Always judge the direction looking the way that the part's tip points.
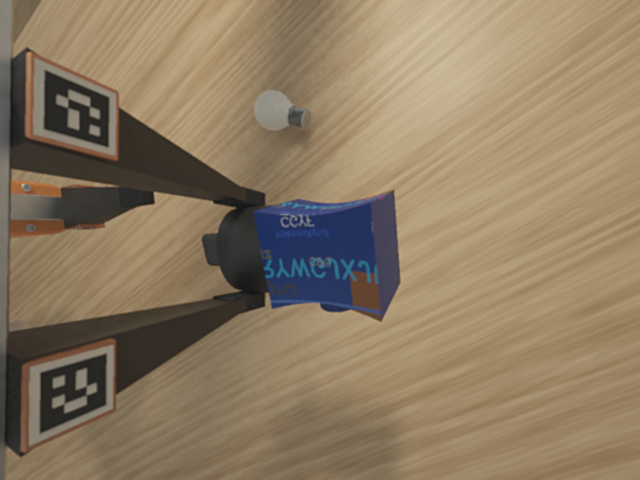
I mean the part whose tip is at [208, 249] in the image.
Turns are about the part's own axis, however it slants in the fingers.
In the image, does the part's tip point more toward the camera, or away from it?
away
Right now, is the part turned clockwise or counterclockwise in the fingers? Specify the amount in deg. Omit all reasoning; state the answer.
17° counterclockwise
